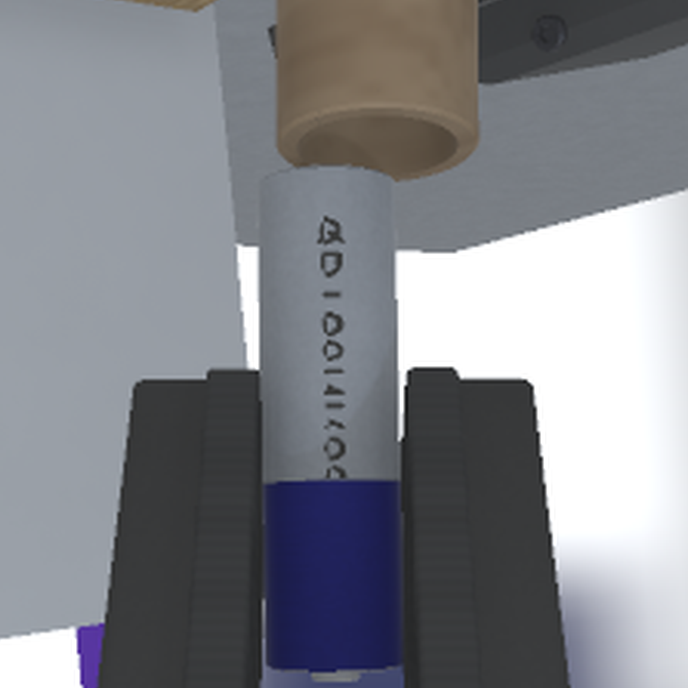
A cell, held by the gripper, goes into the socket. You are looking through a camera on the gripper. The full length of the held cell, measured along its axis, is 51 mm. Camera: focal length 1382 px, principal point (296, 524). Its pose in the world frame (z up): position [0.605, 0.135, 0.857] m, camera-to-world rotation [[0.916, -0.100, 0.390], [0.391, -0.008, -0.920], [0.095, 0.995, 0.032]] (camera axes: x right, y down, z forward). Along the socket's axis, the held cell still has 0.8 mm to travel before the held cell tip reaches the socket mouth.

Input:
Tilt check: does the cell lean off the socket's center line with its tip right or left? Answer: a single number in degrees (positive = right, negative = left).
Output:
-1
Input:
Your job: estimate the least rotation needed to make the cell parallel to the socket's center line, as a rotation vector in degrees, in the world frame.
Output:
[-5, -4, 0]
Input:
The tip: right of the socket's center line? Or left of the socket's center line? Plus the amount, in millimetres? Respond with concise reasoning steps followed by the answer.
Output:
Tip at (325, 181), socket at (377, 147)
Gap along the axis ≈ 0.8 mm
Pushed straight in, it lands at (325, 174)
Its miss has a component of 52.0 px left
Scale that way ≈ 9.95 px/mm
Offset = 52.0 / 9.95 = 5.2 mm
=> 5.2 mm left
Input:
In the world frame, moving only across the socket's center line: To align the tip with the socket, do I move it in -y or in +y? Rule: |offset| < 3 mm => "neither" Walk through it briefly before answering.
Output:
Move right ≈ 5.2 mm, along [0.90, 0.43, 0.09]
Move away from the camera ≈ -6.9 mm, along [0.41, -0.90, 0.15]
y: 5.2 × 0.43 + -6.9 × -0.9 = 8.4 mm
=> +y
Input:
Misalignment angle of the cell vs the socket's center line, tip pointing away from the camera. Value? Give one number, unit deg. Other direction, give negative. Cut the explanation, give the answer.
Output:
-6
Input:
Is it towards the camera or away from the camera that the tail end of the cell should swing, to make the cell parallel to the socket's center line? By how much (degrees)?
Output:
6° towards
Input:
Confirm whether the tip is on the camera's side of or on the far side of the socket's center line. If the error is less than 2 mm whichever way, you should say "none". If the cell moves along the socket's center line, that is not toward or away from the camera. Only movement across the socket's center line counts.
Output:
far side
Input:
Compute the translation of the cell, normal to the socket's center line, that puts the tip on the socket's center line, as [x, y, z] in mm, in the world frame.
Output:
[1.9, 8.4, -0.5]
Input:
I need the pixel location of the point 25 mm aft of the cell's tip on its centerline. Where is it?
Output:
(330, 424)
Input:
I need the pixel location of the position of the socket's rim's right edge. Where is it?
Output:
(457, 146)
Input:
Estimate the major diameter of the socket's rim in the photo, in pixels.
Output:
161
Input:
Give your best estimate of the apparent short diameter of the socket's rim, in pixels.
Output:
61
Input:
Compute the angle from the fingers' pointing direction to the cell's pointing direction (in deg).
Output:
37
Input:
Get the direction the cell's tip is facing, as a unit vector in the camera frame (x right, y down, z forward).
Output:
[-0.02, -1.00, 0.01]
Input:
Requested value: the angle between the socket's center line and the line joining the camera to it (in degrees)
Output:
68
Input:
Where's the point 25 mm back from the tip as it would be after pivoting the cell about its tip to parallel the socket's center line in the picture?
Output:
(324, 420)
